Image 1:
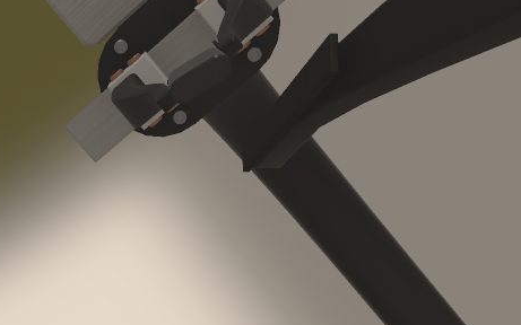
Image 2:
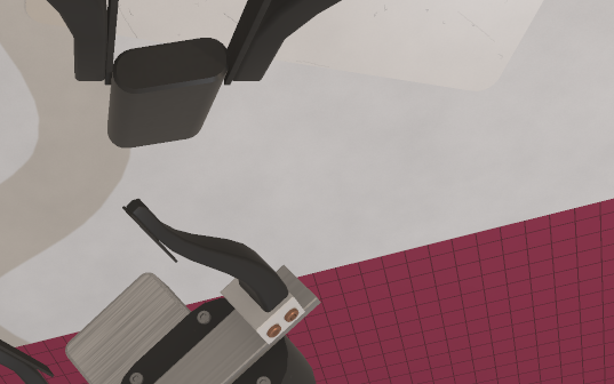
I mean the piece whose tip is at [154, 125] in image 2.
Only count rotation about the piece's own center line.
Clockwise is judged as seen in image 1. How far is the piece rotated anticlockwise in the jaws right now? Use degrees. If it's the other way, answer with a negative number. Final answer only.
-9
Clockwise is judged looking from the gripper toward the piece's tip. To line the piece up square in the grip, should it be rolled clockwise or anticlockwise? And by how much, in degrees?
9° clockwise
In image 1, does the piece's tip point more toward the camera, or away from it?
Toward
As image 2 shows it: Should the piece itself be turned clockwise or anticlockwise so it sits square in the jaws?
Clockwise
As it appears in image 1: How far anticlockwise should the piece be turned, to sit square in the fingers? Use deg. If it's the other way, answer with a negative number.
9
